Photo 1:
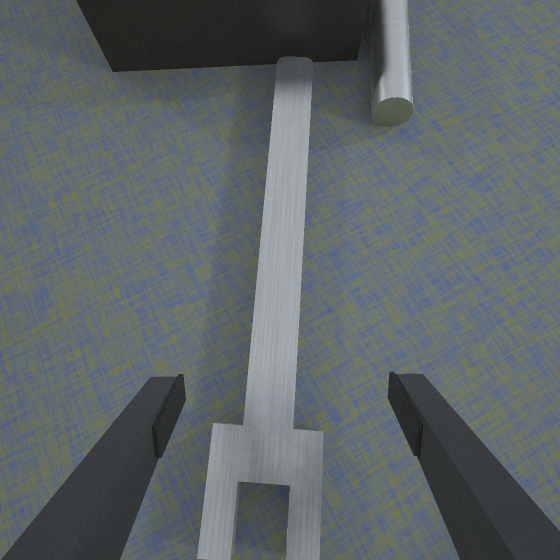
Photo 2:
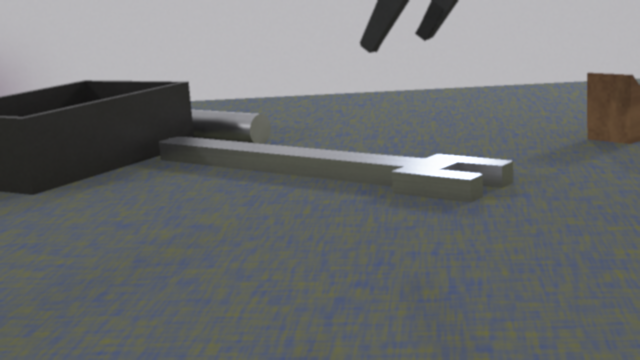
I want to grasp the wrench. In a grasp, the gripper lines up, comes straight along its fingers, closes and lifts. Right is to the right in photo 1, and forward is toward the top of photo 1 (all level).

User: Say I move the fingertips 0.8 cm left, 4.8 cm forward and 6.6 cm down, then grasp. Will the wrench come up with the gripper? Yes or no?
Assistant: Yes

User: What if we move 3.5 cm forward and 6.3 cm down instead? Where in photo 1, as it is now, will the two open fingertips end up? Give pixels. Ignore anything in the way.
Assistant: [228, 309] and [343, 308]

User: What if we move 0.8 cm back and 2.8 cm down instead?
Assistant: [205, 420] and [367, 418]
